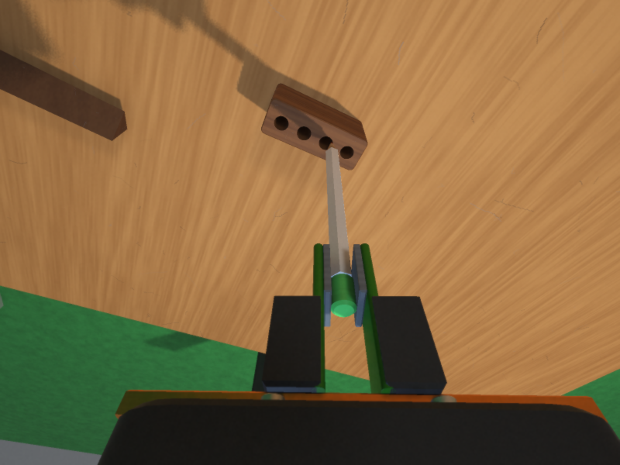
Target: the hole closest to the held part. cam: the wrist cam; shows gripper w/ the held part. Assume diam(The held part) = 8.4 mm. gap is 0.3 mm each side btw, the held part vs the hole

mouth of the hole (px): [325, 143]
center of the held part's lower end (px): [331, 142]
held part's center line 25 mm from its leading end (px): [332, 160]
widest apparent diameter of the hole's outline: 14 px
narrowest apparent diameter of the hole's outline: 13 px
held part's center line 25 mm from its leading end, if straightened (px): [332, 160]
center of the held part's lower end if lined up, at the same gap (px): [325, 143]
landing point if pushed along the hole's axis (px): [331, 142]
